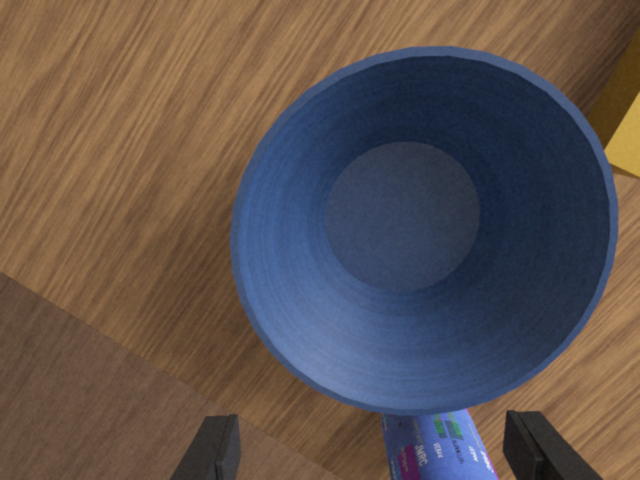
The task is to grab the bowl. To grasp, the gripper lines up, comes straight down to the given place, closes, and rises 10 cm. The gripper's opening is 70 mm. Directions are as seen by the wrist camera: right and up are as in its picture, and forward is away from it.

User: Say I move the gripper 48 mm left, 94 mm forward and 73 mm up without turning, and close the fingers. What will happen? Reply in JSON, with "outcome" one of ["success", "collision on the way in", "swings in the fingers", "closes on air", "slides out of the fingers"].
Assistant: {"outcome": "swings in the fingers"}
